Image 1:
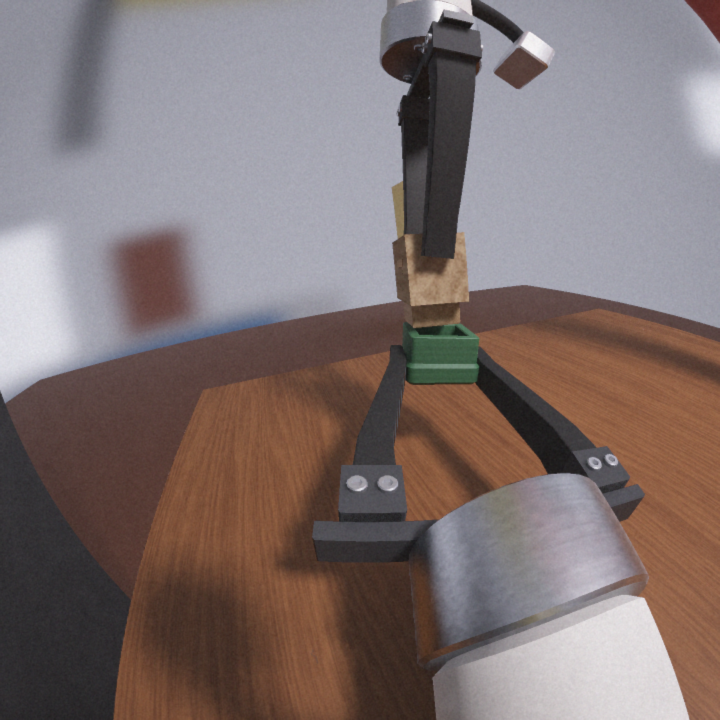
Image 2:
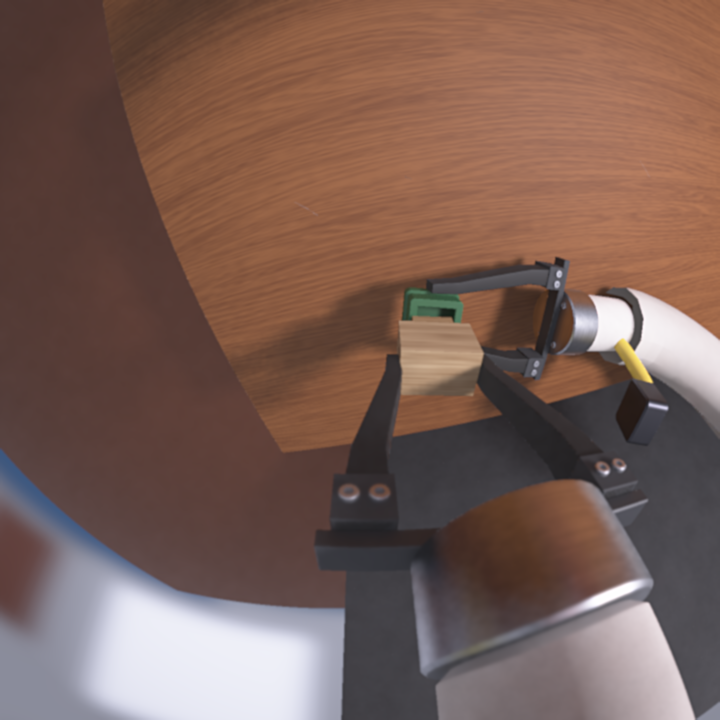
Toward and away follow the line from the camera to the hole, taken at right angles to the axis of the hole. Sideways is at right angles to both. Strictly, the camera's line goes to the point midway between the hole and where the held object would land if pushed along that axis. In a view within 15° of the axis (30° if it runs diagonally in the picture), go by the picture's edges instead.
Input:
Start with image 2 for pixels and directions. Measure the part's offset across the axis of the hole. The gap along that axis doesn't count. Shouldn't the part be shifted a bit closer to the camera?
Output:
Yes
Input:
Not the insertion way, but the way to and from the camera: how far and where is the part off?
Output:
1.5 mm too far from the camera
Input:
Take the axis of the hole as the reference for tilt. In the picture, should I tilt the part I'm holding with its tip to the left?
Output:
Yes
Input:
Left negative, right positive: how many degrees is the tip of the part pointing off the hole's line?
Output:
6°
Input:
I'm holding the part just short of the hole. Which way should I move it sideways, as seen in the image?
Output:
Right.
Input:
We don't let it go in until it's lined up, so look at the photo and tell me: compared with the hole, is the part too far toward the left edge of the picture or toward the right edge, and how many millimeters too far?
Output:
Toward the left edge, 4.7 mm
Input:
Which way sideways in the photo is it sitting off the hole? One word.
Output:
left
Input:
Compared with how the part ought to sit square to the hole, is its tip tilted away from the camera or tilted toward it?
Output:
Toward it
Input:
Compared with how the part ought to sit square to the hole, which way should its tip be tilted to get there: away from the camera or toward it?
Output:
Away from the camera
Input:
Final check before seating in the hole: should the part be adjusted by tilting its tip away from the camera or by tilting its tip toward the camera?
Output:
It should be adjusted by tilting its tip 4° away from the camera.
